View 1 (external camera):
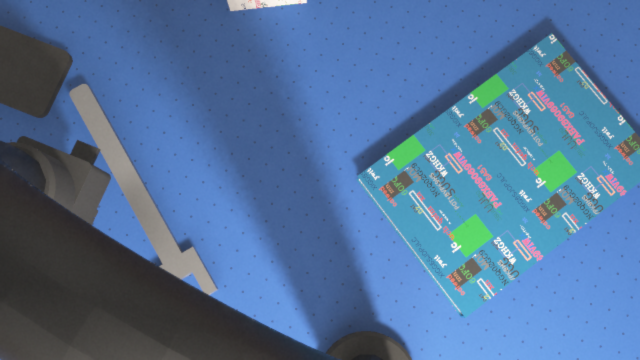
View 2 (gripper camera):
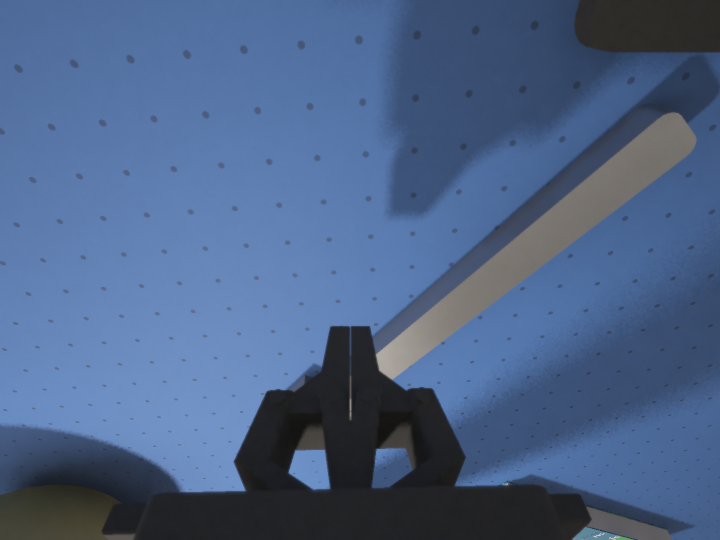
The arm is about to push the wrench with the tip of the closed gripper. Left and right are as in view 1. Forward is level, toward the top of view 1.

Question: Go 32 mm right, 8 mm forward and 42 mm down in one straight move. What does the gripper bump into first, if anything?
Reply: The wrench
